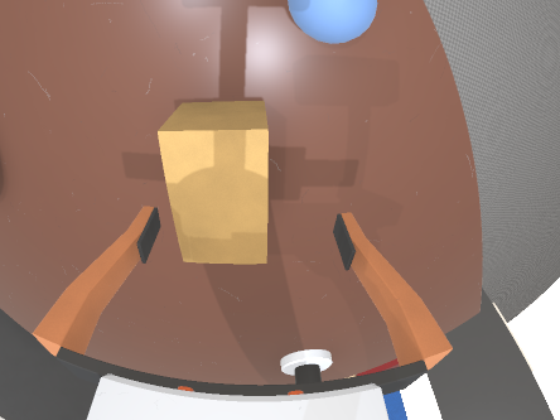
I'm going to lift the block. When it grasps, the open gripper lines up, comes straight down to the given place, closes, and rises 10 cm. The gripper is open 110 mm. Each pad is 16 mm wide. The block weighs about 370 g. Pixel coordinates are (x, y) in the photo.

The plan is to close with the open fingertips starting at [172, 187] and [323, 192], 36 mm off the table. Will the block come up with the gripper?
Yes
